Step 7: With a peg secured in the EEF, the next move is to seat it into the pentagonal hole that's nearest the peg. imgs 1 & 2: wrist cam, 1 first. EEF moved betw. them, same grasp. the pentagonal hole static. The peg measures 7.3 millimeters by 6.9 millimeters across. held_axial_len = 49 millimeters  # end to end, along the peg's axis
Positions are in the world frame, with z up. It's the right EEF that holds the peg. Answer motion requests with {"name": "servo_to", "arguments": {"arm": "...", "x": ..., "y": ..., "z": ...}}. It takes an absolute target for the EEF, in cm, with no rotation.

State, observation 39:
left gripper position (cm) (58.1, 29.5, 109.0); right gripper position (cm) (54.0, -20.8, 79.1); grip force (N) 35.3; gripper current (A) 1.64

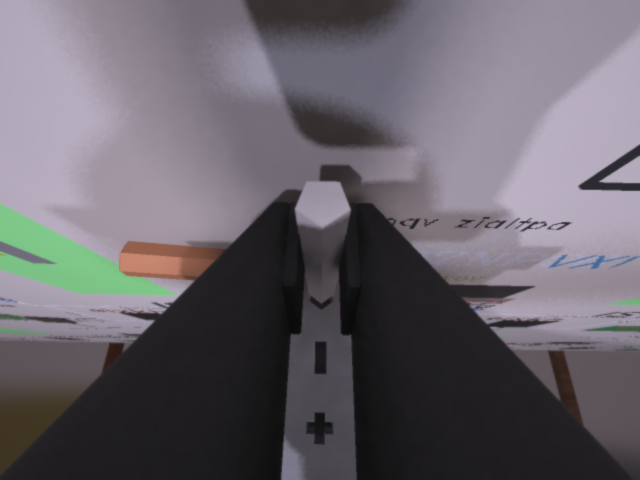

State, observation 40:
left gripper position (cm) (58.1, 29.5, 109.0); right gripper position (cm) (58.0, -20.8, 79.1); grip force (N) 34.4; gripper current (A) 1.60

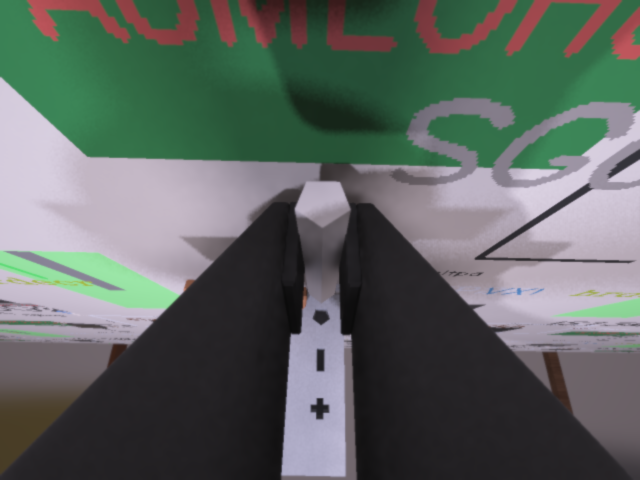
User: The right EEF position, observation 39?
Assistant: (54.0, -20.8, 79.1)

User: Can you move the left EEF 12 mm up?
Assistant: {"name": "servo_to", "arguments": {"arm": "left", "x": 58.1, "y": 29.5, "z": 110.2}}
